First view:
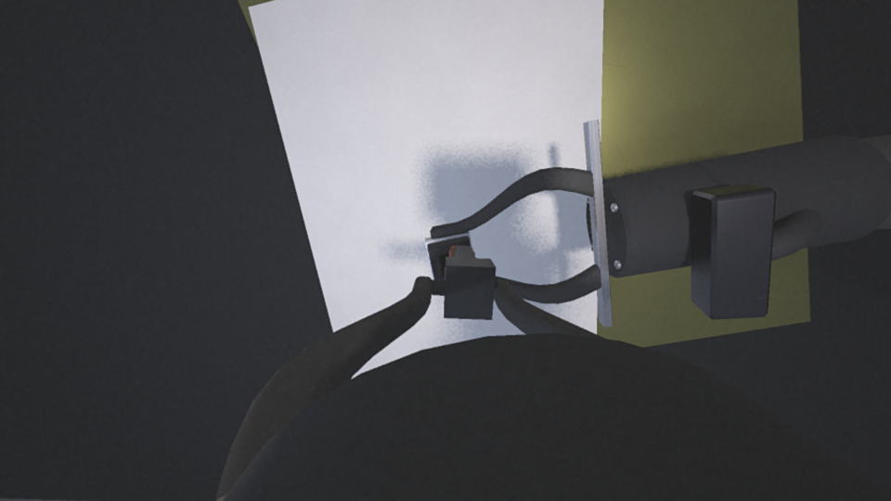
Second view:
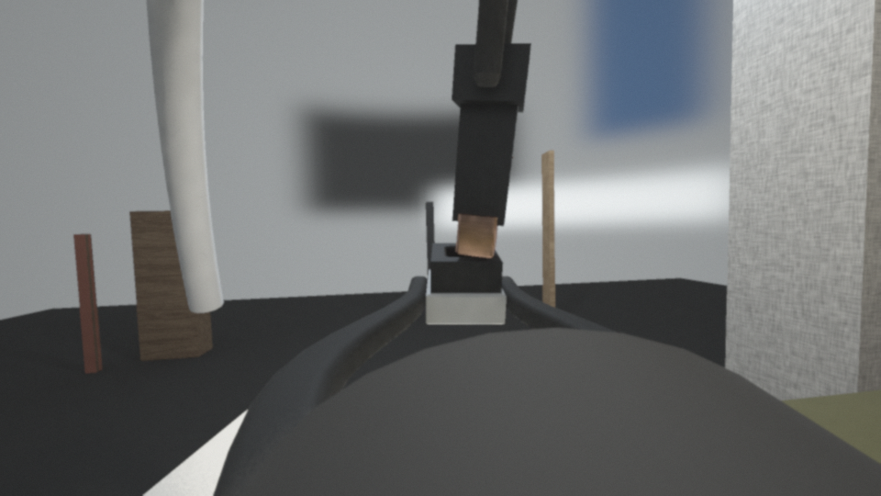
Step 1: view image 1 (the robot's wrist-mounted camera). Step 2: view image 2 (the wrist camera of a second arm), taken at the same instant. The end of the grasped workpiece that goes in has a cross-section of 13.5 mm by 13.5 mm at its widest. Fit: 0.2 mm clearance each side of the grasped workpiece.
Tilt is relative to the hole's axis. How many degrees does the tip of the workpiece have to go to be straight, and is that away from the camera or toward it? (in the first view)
4°, toward the camera

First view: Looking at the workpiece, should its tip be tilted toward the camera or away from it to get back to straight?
toward

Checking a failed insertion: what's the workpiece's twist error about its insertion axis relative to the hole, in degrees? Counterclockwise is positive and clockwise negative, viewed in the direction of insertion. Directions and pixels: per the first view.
-14°

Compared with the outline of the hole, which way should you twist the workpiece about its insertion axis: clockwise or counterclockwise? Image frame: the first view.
Twist it counterclockwise.

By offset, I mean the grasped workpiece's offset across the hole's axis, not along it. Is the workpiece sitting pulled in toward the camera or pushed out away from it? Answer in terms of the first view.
Pulled in toward the camera, 3.8 mm.

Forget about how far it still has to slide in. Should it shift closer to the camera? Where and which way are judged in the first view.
No

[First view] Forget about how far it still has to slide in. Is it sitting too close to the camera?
Yes

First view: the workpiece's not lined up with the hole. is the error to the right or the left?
to the right

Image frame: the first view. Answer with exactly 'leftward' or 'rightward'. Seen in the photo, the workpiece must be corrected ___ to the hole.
leftward
